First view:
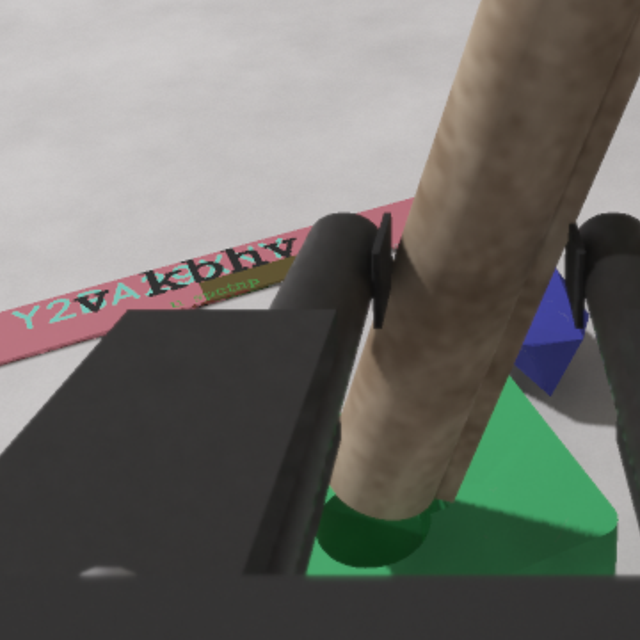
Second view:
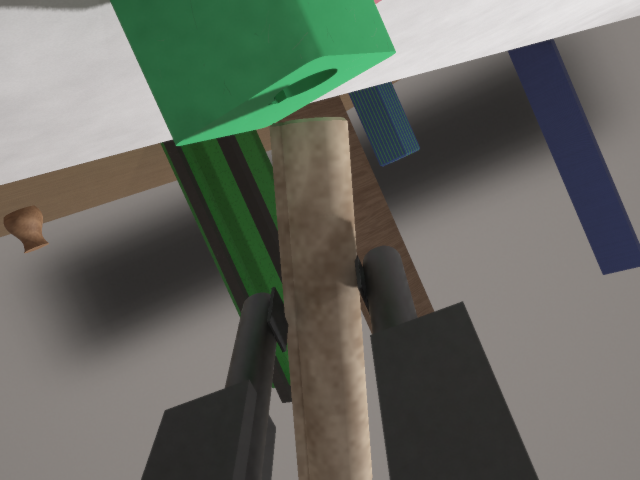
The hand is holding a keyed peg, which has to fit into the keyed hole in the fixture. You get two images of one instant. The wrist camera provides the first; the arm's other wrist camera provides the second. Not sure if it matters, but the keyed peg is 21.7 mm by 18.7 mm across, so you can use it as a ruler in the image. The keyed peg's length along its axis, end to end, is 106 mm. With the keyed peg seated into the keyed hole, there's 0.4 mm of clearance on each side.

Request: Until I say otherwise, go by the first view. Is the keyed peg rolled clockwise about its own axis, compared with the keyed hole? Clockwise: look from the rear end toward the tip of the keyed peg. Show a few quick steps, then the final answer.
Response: Across its tip, its midline runs from (320, 466) to (437, 492)
Matched to the keyed hole, that would run from (323, 486) to (432, 472)
So it's rolled about 26° clockwise
So: yes

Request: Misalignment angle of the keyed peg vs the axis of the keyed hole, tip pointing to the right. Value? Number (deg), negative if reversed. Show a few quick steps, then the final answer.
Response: Tip at (379, 479)
50 mm back along its center line: (472, 235)
If it were straight, that would be at (347, 223)
The difference has a component of 122.1 px to the right
At about 7.2 px/mm, that's 122.1 / 7.2 = 17.0 mm
Its rear end leans asin(17.0 / 50) = 20° that way, so its tip points to the left
So: -20
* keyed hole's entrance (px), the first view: (373, 522)
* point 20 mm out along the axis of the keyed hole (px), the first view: (361, 435)
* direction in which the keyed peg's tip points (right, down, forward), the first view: [-0.30, 0.78, 0.55]
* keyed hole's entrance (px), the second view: (305, 84)
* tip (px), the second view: (314, 120)
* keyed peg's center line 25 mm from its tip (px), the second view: (320, 209)
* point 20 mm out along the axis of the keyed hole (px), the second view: (335, 150)
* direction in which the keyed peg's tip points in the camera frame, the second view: [-0.07, -0.99, -0.10]
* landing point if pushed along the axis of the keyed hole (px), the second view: (299, 87)
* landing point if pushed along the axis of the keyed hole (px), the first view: (385, 520)

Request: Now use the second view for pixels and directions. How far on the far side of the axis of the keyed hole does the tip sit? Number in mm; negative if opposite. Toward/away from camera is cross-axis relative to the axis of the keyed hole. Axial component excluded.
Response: +0.5

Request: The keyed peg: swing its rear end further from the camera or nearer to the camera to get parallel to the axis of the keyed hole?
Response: nearer
